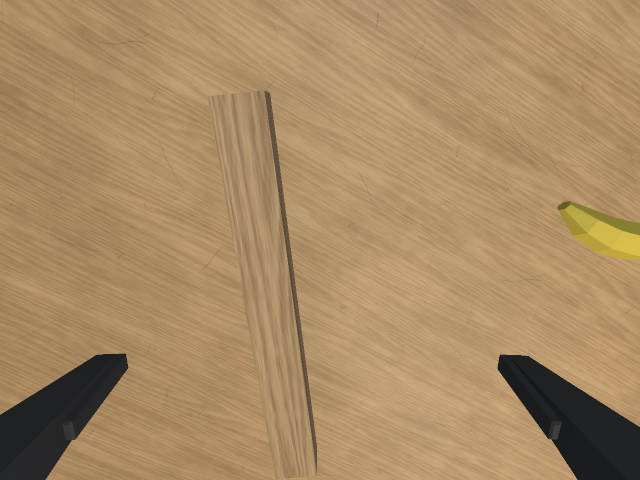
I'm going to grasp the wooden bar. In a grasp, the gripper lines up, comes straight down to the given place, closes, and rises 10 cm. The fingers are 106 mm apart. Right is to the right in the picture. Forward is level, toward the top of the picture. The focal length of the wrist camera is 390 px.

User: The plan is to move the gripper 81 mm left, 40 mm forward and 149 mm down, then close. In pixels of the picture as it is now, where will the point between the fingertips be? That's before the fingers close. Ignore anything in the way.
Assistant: (182, 162)

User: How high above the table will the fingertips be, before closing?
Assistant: 15 mm

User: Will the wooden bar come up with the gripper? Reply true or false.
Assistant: false
